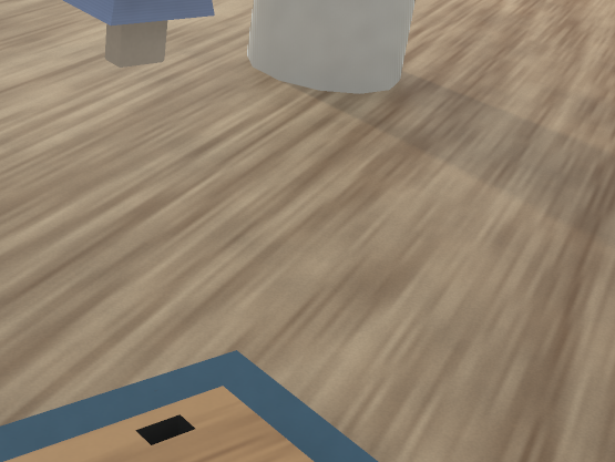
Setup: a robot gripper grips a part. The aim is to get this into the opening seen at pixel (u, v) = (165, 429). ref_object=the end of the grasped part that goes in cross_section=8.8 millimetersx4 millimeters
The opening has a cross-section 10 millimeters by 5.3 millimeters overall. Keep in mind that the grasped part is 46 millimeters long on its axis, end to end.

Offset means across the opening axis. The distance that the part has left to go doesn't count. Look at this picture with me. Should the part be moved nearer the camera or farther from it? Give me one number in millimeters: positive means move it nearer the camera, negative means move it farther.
+6 mm
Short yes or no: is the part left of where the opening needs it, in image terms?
Yes
